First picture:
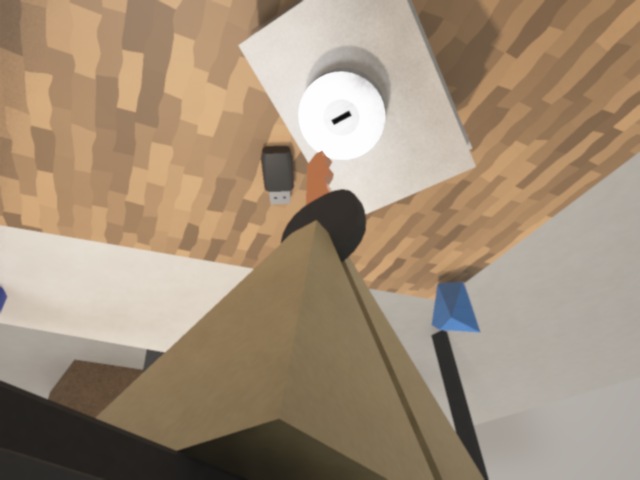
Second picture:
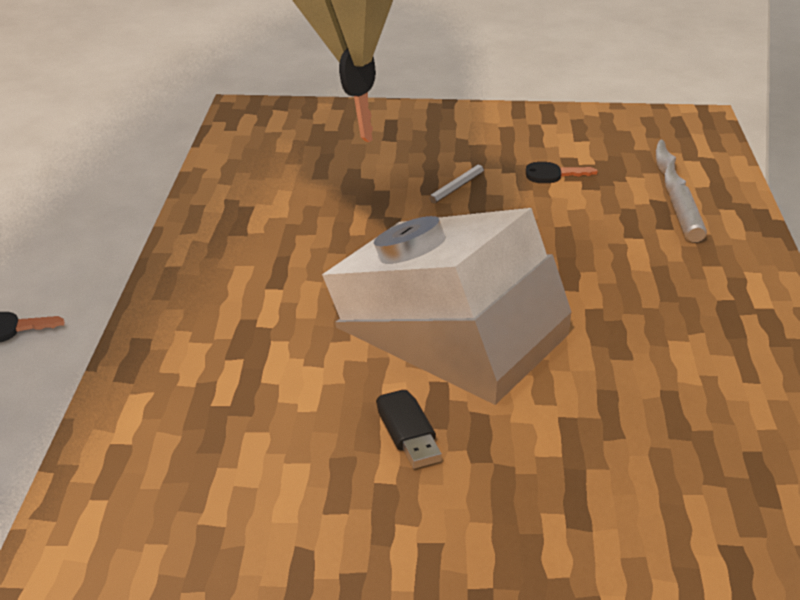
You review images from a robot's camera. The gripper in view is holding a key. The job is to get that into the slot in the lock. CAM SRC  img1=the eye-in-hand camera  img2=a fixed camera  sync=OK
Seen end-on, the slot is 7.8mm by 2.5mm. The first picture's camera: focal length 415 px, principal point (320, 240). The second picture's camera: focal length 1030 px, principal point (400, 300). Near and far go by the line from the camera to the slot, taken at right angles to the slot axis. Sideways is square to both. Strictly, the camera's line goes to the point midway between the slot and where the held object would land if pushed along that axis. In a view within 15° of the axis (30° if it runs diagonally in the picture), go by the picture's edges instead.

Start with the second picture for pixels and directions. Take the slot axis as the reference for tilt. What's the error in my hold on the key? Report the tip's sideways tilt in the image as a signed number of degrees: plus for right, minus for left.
-10.9°

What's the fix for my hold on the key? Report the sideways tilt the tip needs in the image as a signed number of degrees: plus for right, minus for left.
10.9°

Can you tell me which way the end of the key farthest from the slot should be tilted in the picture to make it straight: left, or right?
Left

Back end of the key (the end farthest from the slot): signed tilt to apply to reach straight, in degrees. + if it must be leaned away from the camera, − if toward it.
10.0°

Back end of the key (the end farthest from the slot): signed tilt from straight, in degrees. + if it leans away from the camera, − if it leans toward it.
-10.0°

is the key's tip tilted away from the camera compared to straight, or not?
yes

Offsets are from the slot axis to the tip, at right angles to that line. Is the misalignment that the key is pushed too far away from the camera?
Yes

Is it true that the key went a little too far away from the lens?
Yes

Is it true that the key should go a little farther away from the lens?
No

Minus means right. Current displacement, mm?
1.4 mm

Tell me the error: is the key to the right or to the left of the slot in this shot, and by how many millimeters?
To the left, 1.4 millimeters

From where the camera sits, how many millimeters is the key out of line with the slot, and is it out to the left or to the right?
1.4 mm, to the left
